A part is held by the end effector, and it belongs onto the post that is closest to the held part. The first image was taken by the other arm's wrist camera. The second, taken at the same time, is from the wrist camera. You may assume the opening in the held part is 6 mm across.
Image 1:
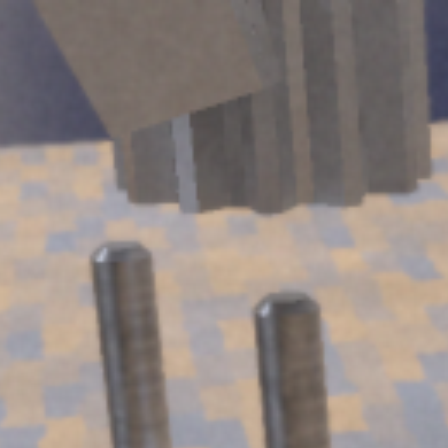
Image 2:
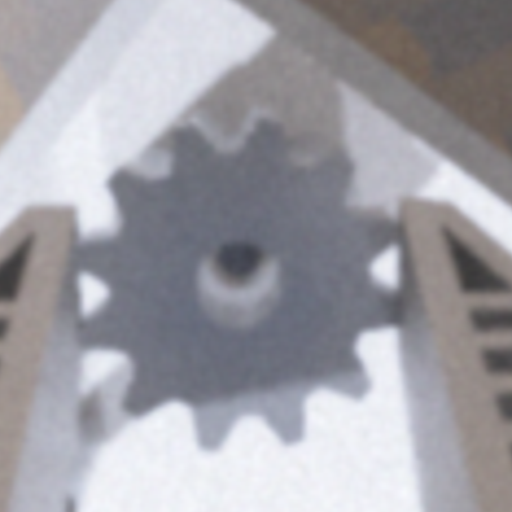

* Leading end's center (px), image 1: (275, 182)
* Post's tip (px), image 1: (285, 296)
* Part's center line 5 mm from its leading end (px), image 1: (270, 115)
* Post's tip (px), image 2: (238, 257)
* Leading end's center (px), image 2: (238, 266)
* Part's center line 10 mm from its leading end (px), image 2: (239, 277)
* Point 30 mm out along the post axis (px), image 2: (239, 291)
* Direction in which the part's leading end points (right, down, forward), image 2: [-0.04, 0.00, 1.00]
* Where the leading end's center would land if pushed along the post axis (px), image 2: (238, 257)
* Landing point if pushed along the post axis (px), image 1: (285, 296)
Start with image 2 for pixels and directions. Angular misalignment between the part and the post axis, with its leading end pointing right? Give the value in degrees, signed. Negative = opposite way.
0
